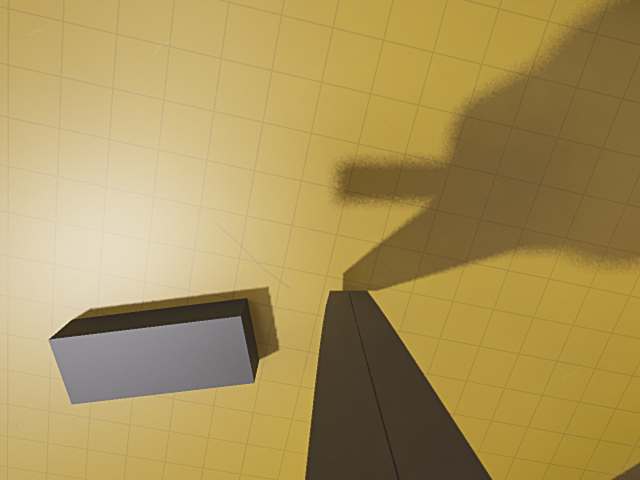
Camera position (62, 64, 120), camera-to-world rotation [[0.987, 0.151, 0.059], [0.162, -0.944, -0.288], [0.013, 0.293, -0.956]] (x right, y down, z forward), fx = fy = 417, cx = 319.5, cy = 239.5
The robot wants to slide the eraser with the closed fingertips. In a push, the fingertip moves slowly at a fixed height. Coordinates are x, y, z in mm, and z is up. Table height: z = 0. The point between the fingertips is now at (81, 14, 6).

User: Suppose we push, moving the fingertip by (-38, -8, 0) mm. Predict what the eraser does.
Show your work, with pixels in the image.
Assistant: The push goes from (347, 297) to (218, 304).
In the image, it goes mostly left.
The center of mass is at (160, 350).
The push's line passes above the center of mass.
Pushing left, above the center of mass, turns it counterclockwise.
Answer: It slides, and turns counterclockwise by about 10° (seen from above).
